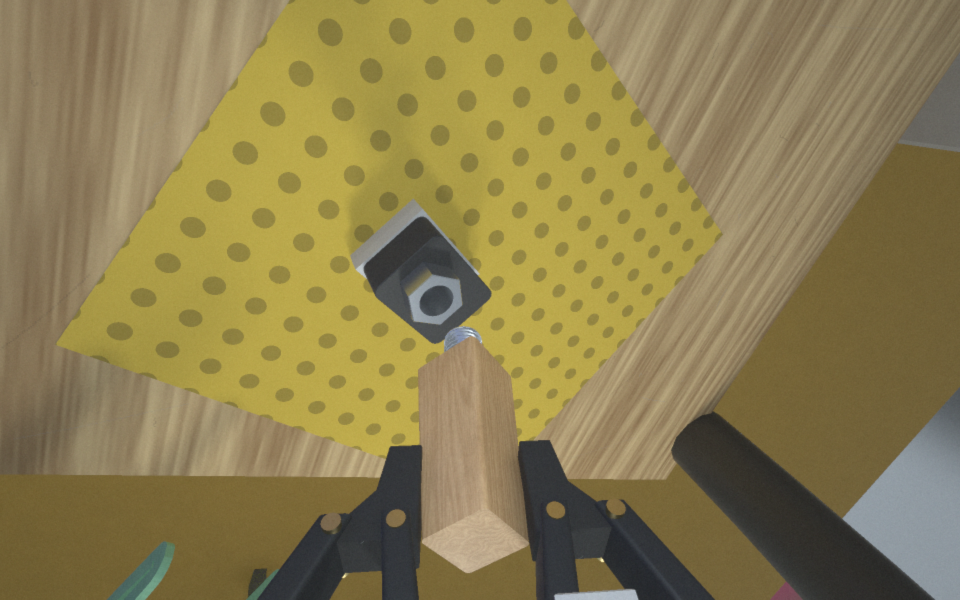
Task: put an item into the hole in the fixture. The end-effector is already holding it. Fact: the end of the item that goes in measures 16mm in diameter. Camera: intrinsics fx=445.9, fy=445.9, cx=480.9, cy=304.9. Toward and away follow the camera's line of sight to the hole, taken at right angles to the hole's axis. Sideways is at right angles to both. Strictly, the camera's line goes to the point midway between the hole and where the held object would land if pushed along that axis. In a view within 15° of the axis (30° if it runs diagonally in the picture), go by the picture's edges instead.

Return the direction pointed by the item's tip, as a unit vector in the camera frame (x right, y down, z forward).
[-0.07, -0.51, 0.86]
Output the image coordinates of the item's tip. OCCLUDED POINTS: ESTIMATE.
(462, 341)
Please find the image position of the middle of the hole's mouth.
(436, 301)
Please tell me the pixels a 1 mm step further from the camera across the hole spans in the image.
1.7
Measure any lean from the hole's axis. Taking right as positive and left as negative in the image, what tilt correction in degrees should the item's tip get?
-17°
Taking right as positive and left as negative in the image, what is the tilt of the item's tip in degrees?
17°
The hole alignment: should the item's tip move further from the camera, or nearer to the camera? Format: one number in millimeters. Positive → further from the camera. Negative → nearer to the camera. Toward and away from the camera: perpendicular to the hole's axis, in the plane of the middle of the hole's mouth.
0.1
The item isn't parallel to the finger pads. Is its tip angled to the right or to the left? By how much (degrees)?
0 deg
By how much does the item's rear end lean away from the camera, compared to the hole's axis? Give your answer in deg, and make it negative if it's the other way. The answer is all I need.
-13
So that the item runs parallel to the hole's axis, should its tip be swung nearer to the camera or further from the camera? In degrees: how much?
Nearer, 13 deg
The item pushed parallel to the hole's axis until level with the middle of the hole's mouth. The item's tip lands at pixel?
(436, 301)
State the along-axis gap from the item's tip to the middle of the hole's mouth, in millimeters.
32.1 mm
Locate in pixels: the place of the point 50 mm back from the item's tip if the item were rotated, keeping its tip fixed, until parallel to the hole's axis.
(521, 428)
